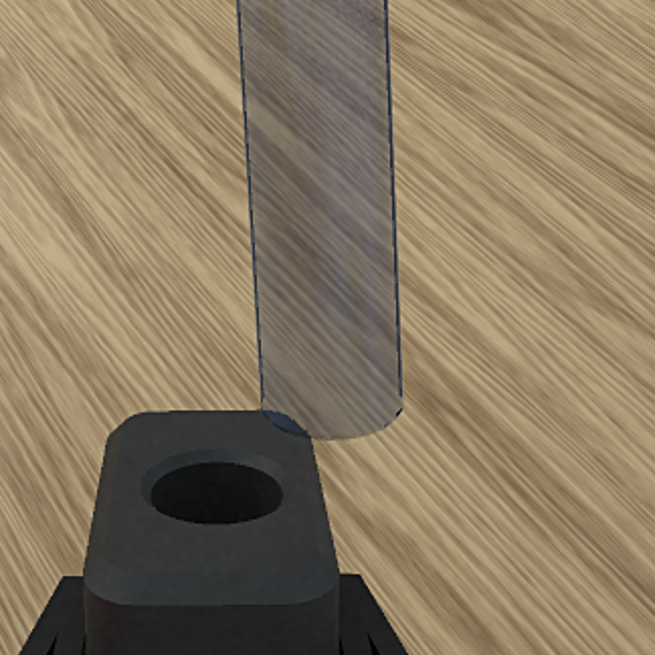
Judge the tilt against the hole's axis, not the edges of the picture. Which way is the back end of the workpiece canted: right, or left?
It's canted left.
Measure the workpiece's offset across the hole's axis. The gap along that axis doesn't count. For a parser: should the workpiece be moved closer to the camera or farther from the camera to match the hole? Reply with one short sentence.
It should be moved farther from the camera.
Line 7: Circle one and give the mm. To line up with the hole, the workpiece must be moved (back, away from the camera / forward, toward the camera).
Back, away from the camera, 9 mm
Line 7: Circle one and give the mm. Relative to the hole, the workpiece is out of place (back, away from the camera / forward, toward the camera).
Forward, toward the camera, 9 mm
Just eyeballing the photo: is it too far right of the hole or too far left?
It's too far right.
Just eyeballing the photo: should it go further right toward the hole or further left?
It should go further left.
